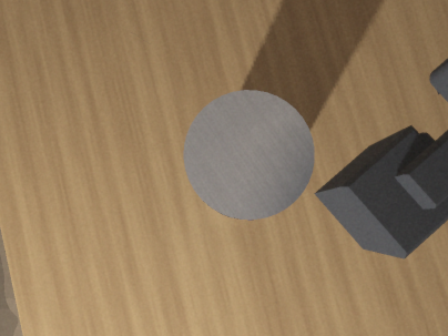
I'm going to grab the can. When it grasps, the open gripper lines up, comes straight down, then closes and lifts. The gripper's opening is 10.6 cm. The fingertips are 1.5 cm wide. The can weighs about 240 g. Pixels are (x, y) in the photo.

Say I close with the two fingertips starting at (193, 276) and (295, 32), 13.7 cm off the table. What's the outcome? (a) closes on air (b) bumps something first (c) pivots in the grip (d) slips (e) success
a
